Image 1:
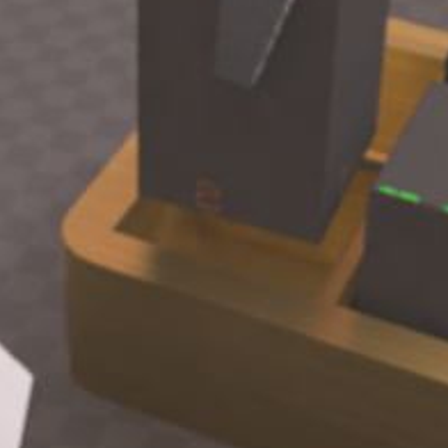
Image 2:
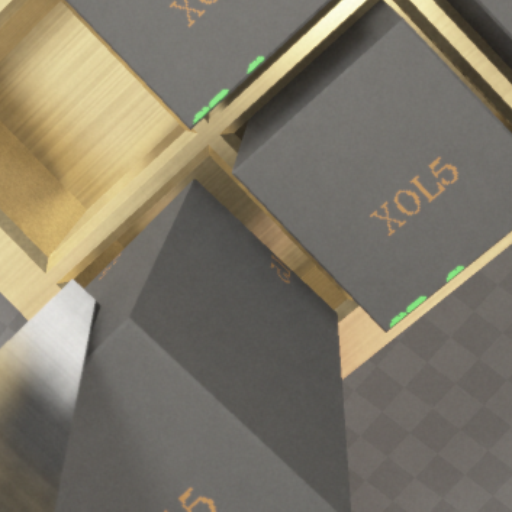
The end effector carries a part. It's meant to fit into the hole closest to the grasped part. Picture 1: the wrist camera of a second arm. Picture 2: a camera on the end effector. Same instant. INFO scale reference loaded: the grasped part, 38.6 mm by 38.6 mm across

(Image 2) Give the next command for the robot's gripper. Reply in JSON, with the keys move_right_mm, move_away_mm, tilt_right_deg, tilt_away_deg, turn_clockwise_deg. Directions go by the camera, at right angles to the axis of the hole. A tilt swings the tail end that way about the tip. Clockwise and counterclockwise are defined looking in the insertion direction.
{"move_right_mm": 0.4, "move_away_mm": 0.3, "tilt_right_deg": 0, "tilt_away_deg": 0, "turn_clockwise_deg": 3}
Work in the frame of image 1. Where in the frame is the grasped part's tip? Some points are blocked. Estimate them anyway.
(260, 165)
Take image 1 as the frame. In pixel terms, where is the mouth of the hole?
(257, 197)
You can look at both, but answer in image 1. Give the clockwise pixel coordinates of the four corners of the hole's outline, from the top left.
(209, 116), (383, 168), (313, 290), (124, 227)
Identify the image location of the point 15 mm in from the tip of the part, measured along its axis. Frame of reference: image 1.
(263, 107)
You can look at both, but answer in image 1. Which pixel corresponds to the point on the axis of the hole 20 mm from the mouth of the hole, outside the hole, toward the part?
(261, 121)
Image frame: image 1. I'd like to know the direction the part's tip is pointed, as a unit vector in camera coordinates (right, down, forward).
[-0.03, 0.85, 0.53]
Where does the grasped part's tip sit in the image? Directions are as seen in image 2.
(199, 309)
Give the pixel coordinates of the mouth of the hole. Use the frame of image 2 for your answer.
(205, 293)
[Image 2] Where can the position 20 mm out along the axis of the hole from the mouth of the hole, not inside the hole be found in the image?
(192, 337)
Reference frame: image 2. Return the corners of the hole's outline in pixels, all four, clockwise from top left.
(68, 284), (208, 157), (348, 302), (203, 422)
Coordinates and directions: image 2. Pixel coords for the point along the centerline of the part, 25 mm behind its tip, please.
(180, 371)
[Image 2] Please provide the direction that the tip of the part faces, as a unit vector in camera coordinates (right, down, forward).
[0.11, -0.17, 0.98]
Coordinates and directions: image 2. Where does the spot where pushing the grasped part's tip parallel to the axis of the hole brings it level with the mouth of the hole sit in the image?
(204, 291)
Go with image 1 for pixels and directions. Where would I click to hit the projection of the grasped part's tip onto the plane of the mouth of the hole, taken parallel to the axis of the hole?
(258, 196)
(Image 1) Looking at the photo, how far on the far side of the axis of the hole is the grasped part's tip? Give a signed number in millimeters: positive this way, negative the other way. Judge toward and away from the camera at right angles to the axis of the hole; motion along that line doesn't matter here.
0.4
